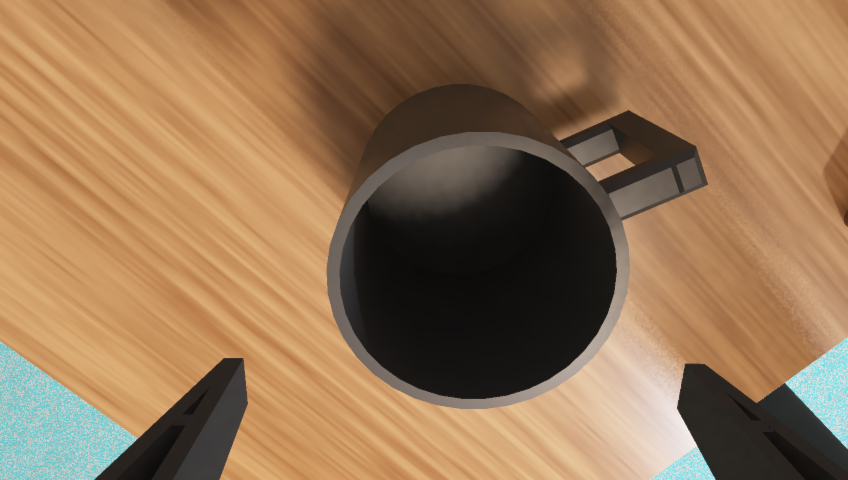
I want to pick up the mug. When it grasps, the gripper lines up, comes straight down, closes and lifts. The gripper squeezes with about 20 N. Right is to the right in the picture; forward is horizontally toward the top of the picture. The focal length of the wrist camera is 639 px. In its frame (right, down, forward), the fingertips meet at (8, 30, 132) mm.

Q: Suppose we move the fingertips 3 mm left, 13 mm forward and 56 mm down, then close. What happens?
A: A finger hits the mug on the way in.

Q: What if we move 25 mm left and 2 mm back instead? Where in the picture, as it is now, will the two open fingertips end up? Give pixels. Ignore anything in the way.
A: (126, 389) and (560, 394)

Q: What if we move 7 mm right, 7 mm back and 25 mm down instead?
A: (304, 349) and (668, 354)

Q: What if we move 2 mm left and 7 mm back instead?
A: (241, 410) and (668, 415)
